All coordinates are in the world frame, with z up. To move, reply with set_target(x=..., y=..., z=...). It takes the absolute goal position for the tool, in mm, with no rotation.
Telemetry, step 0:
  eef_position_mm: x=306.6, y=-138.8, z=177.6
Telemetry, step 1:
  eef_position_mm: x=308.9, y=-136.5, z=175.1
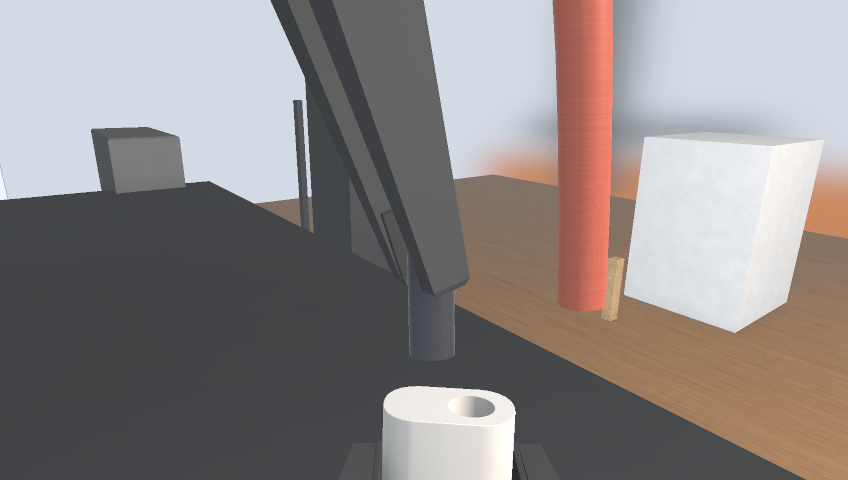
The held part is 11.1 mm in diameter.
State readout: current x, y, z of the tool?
x=308.9, y=-136.5, z=175.1
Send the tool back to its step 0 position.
set_target(x=306.6, y=-138.8, z=177.6)
